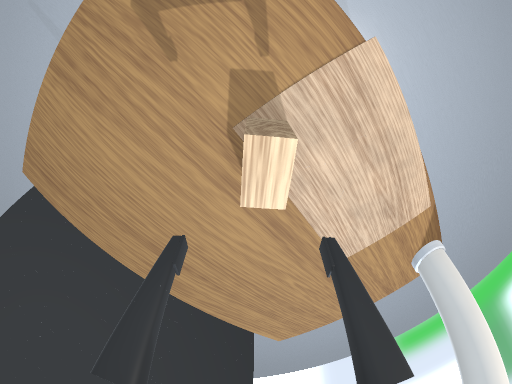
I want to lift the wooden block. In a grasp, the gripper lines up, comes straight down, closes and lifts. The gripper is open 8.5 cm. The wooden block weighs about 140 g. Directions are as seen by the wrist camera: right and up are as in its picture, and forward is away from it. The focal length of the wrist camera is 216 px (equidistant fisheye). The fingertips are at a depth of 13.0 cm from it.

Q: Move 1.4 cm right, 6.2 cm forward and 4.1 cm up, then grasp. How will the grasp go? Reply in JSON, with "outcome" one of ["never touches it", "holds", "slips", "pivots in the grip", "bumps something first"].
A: {"outcome": "never touches it"}

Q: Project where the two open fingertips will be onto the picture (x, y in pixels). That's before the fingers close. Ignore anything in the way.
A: (222, 180) and (316, 182)

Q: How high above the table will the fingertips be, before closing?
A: 7.6 cm
